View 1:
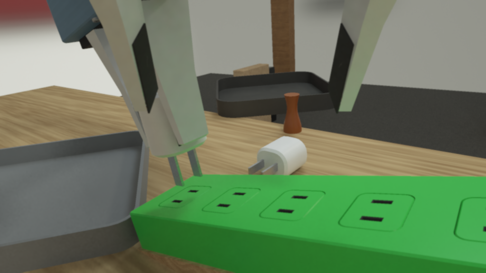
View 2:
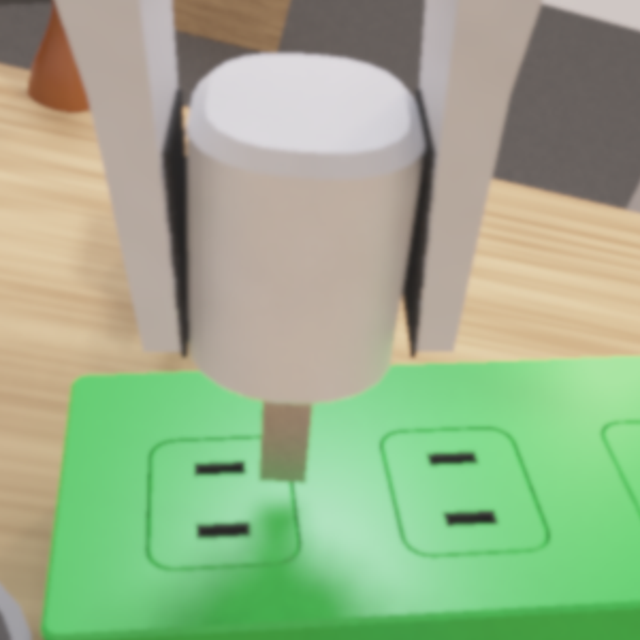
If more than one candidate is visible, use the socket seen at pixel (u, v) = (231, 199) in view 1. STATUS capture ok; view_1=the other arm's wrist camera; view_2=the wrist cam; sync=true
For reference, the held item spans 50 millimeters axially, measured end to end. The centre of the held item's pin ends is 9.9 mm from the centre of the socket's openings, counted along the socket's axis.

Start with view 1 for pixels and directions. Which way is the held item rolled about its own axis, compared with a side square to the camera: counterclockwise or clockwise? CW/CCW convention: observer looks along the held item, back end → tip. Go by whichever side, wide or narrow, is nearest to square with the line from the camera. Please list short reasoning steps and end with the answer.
Across its tip, its midline runs from (179, 186) to (199, 175)
Square to the camera, that would run from (176, 184) to (202, 177)
So it's rolled about 33° counterclockwise
Final answer: Counterclockwise
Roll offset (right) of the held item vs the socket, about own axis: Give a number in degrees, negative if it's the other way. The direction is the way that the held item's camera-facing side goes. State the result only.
-5
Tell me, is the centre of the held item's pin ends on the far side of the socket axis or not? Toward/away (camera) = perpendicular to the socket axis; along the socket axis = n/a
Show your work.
View 1: tip at (189, 180), socket at (231, 199)
View 2: tip at (282, 448), socket at (461, 487)
Let g be the gap along the axis, d the offset away from view 1's camera, and s the offset to the right in view 1
s ≈ -18.0 mm
In view 1 it looks 16.2 mm out along the axis: 0.93 g + 0.37 d + 0.02 s = 16.2
In view 2 it looks -25.2 mm across the axis (right is positive): -0.94 d + 0.35 s = -25.2
Solving: g = 9.8 mm, d = 20.1 mm
Final answer: Yes
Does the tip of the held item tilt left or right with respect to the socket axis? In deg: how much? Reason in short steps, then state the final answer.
Tip at (189, 180)
10 mm back along its center line: (184, 163)
If it were straight, that would be at (184, 163)
The difference has a component of 0.5 px right
At about 1.89 px/mm, that's 0.5 / 1.89 = 0.3 mm
Its back end leans asin(0.3 / 10) = 2° that way, so its tip points left
Final answer: 2° left
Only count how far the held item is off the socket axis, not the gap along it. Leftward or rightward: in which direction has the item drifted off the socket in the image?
Leftward
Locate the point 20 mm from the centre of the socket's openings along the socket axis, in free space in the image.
(220, 162)
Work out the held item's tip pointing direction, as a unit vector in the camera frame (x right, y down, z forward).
[0.23, 0.95, 0.22]
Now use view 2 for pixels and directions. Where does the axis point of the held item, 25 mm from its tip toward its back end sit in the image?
(293, 298)
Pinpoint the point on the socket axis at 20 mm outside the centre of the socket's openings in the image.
(481, 382)
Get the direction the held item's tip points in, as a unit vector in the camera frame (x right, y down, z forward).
[-0.06, 0.76, 0.65]
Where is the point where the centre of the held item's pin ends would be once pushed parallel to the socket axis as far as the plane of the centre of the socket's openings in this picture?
(281, 498)
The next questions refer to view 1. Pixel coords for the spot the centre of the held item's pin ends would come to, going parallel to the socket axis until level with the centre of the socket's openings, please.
(194, 197)
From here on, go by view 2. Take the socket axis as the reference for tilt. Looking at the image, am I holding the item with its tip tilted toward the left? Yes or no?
Yes
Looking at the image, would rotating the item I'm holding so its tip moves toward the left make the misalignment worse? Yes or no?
Yes
